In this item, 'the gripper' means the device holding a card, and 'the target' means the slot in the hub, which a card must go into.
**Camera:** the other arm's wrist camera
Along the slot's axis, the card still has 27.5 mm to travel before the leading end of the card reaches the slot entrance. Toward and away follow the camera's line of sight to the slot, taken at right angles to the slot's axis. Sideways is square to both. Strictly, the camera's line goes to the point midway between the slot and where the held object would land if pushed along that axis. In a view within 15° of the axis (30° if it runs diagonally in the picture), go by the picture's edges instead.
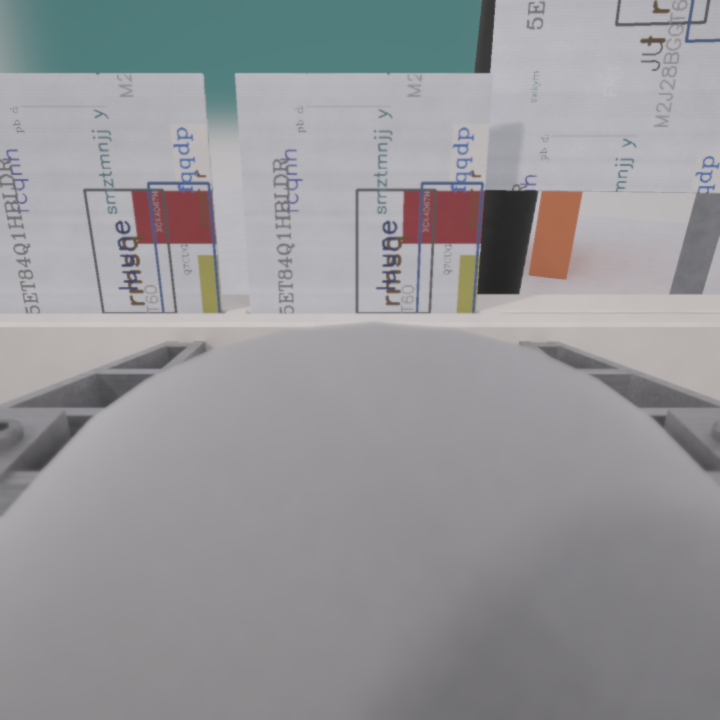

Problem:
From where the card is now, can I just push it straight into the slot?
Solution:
No. Tilt the card's tail end 2.9 deg to the near side, pivoting on its tip. Twist it 10.5 deg counterclockwise, as seen from its tail end. Shift the card 7.1 mm right and 1.7 mm to the near side. Then slide it straight in.
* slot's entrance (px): [615, 311]
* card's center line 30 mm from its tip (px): [620, 46]
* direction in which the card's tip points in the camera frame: [-0.01, 0.95, 0.30]
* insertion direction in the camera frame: [0.00, 0.94, 0.35]
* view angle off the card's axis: 89.1 deg
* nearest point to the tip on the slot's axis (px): [634, 193]
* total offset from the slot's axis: 7.4 mm
